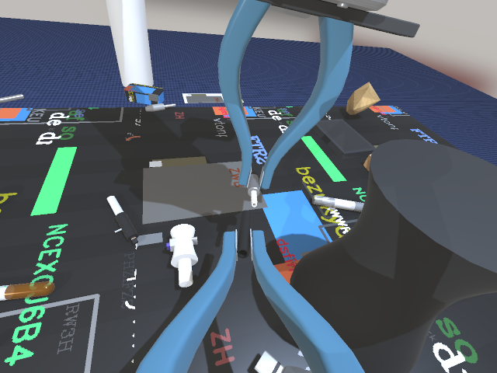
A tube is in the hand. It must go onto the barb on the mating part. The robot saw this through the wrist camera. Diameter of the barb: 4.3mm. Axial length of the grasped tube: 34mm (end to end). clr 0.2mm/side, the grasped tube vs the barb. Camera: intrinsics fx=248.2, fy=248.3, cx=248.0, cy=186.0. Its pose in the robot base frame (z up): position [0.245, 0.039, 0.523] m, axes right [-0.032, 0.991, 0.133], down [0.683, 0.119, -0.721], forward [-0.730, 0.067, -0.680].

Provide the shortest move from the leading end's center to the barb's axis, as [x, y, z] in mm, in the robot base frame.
[-0.8, 4.8, 2.8]

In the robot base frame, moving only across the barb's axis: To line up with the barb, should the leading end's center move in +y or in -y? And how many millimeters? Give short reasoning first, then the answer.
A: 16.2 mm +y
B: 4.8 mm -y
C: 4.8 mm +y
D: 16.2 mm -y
Move right ≈ 5.2 mm, along [-0.04, 0.99, 0.15]
Move away from the camera ≈ -2.2 mm, along [0.26, 0.16, -0.95]
y: 5.2 × 0.99 + -2.2 × 0.16 = 4.8 mm
Answer: C

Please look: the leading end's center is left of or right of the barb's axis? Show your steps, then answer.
Leading end at (246, 214), barb at (254, 204)
Gap along the axis ≈ 7.6 mm
Pushed straight on, it lands at (246, 207)
Its miss has a component of 7.8 px left
Scale that way ≈ 1.51 px/mm
Offset = 7.8 / 1.51 = 5.2 mm
Answer: left

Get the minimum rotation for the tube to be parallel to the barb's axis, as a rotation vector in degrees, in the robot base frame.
[-1, -2, 3]

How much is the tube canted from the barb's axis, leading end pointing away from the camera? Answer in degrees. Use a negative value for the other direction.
-2

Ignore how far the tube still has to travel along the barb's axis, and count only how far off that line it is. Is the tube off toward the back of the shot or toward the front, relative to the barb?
Toward the back

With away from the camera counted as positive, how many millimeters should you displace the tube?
-2.2 mm

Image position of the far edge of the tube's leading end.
(246, 218)

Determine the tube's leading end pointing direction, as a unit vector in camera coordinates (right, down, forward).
[0.05, -0.50, 0.87]
